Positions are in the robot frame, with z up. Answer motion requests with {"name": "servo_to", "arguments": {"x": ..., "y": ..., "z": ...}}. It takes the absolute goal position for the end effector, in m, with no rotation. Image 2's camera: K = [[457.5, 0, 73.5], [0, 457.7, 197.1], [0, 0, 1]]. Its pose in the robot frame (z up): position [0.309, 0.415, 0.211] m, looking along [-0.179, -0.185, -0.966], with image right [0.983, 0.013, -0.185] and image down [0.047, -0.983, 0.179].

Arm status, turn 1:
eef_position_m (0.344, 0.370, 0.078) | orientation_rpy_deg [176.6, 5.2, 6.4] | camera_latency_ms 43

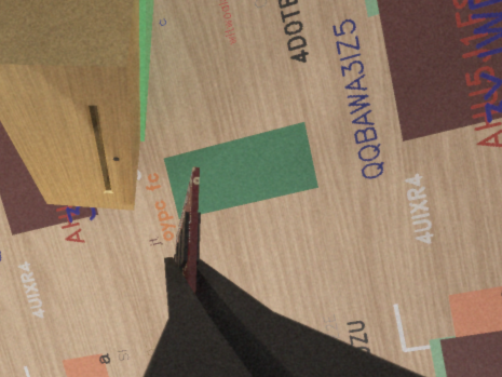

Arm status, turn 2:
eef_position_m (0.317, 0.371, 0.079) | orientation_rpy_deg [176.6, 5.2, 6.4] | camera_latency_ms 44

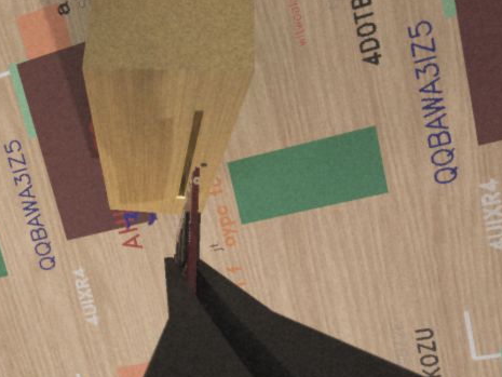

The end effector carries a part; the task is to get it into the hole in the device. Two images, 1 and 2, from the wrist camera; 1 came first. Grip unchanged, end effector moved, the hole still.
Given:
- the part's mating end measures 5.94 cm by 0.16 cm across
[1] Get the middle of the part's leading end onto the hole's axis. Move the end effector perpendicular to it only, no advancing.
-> {"name": "servo_to", "arguments": {"x": 0.317, "y": 0.371, "z": 0.079}}

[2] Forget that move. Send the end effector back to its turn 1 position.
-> {"name": "servo_to", "arguments": {"x": 0.344, "y": 0.370, "z": 0.078}}
